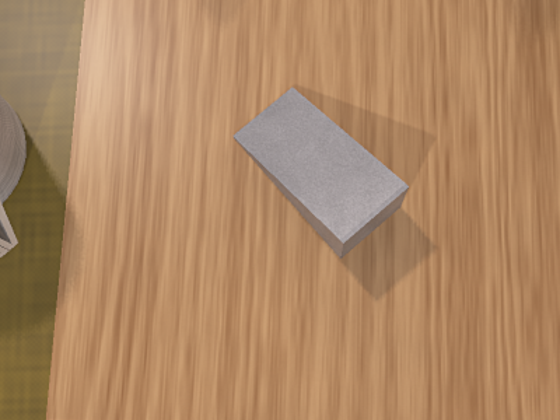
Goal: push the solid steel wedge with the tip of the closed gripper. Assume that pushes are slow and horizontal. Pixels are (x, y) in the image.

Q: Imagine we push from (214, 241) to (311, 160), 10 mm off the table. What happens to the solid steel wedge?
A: It slides, and turns clockwise by about 25° (seen from above).
